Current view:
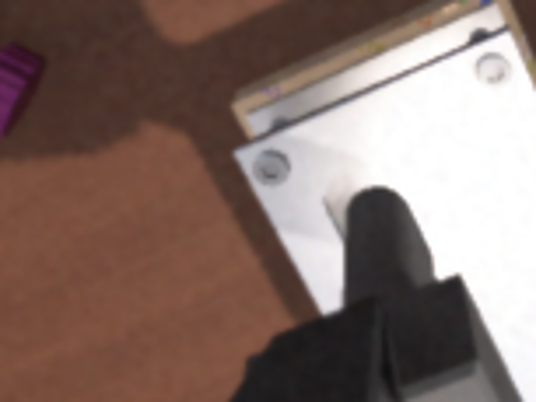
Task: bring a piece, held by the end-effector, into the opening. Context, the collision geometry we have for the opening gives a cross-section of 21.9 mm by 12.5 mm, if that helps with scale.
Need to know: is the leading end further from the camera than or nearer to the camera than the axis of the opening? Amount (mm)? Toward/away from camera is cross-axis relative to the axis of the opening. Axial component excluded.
Nearer, 1.8 mm
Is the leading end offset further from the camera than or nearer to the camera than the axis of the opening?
Nearer
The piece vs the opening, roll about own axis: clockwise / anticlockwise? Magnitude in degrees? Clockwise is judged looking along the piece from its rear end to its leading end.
0°
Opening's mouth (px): x=368, y=222
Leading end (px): x=389, y=237
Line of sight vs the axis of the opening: 25°
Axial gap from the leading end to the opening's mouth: 10.4 mm
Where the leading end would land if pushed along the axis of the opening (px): x=388, y=213
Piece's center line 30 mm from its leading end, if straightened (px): x=393, y=325
